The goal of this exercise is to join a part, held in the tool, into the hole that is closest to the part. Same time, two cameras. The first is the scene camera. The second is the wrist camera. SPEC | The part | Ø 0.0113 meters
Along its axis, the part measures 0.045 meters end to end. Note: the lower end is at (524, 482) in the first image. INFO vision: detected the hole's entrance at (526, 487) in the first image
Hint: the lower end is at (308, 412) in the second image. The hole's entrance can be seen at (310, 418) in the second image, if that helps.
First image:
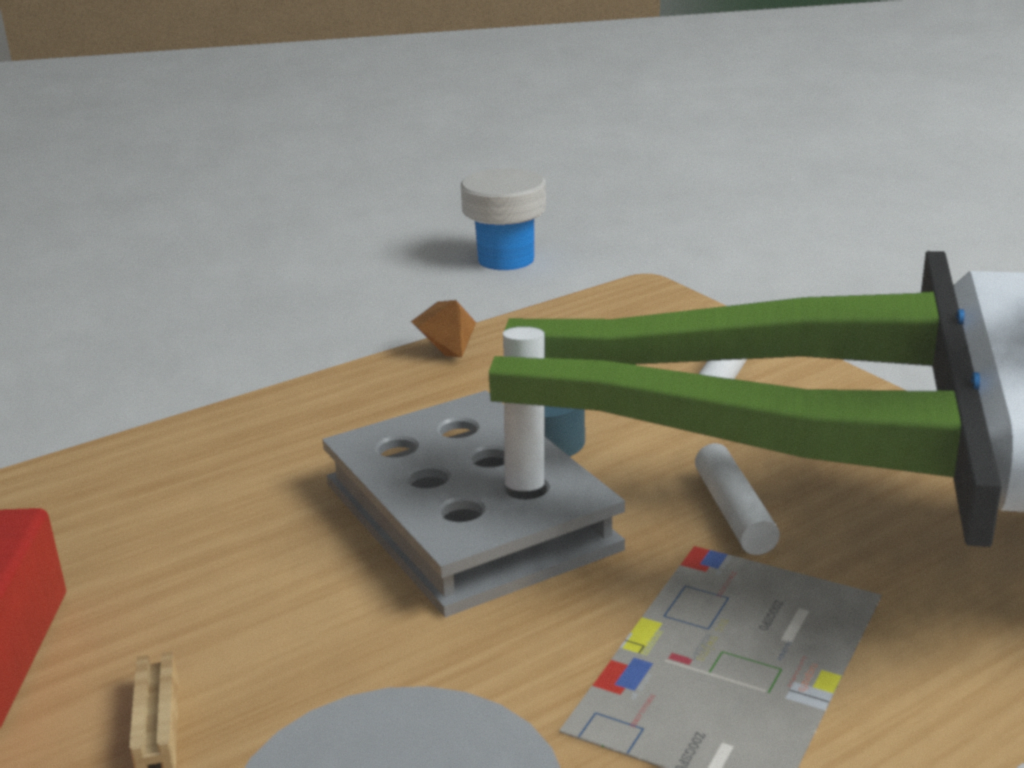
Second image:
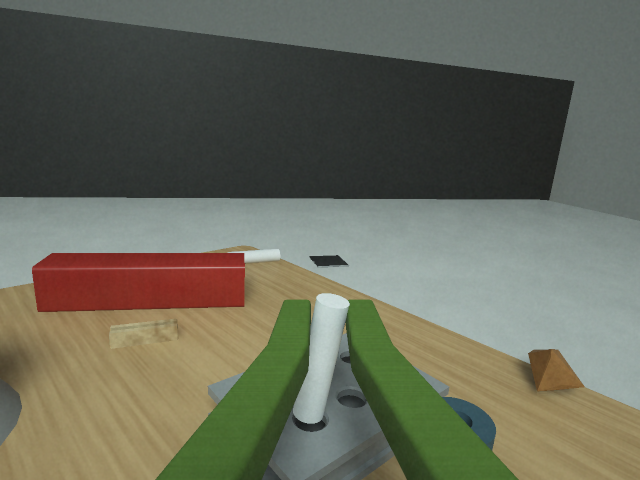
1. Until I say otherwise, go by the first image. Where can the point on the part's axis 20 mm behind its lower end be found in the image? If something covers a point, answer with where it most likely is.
(524, 417)

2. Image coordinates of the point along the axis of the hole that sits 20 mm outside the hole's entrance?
(524, 426)

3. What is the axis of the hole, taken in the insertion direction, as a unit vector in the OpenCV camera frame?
[0.04, 0.89, 0.46]

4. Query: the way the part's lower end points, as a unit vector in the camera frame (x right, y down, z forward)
[0.01, 0.94, 0.34]

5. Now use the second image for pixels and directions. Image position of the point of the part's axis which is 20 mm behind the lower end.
(318, 365)

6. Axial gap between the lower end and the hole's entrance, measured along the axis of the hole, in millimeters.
2.2 mm

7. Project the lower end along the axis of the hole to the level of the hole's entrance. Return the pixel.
(307, 417)

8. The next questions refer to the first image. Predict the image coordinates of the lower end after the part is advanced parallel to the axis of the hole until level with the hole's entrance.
(524, 489)

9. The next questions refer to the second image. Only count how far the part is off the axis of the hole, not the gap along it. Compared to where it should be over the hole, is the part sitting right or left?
left

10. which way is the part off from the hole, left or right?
left

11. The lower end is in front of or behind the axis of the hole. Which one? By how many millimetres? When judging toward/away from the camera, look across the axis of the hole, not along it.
0.4 mm behind

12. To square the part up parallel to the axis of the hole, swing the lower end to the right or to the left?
Right

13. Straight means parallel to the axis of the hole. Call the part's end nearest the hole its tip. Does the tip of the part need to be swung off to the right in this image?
Yes.

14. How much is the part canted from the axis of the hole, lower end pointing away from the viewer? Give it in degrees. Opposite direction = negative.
0
